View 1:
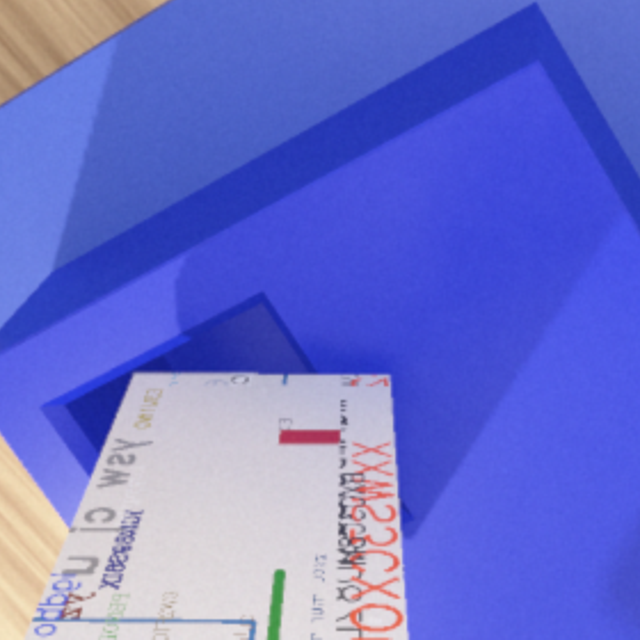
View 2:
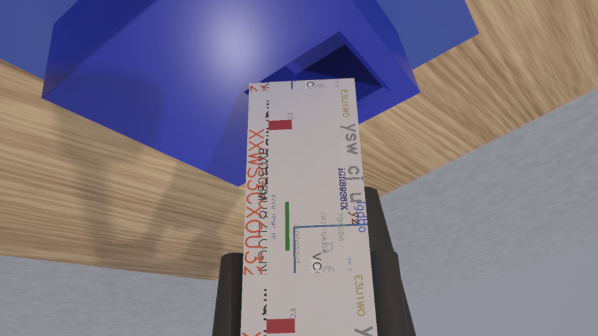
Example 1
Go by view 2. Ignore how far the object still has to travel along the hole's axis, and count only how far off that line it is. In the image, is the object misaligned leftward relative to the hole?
Yes

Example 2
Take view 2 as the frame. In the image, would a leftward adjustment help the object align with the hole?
No

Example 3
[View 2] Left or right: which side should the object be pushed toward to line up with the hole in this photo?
right

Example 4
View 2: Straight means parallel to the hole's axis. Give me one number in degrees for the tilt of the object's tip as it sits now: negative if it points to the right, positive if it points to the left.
-9°

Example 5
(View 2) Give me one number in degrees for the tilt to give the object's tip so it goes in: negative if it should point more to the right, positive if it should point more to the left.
+9°

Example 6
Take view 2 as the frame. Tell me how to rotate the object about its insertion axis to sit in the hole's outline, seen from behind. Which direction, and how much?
Counterclockwise, 32 degrees

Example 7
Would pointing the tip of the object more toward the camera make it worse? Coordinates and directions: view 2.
Yes

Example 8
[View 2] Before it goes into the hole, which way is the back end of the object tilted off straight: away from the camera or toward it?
The back end is tilted 4° away from the camera.

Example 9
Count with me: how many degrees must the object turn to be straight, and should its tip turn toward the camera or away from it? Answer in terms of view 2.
4 degrees, away from the camera.
